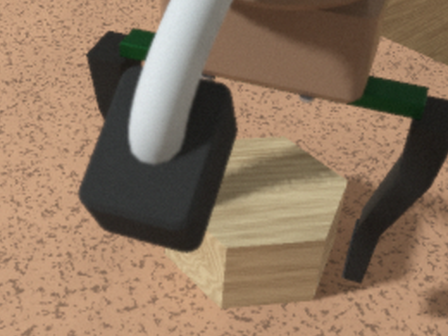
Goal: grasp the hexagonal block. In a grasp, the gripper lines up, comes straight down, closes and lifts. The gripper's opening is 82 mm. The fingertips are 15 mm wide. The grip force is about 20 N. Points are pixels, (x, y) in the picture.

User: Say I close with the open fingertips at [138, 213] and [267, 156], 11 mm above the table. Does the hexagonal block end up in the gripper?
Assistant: No
